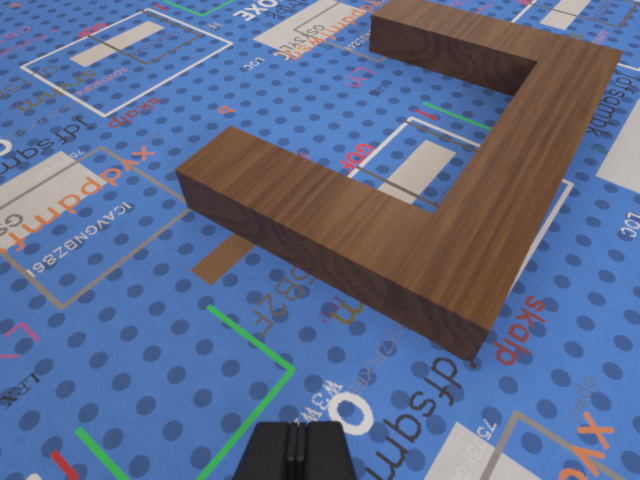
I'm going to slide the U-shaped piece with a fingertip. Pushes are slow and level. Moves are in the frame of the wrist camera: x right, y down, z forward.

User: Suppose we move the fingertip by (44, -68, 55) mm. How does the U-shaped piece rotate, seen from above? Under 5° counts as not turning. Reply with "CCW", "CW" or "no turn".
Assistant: no turn

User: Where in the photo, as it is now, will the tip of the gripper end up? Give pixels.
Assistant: (427, 188)

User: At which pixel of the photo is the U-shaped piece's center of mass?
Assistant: (454, 133)

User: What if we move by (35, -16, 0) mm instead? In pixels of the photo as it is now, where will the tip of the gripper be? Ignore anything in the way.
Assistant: (445, 381)

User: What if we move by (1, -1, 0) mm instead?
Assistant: (301, 446)
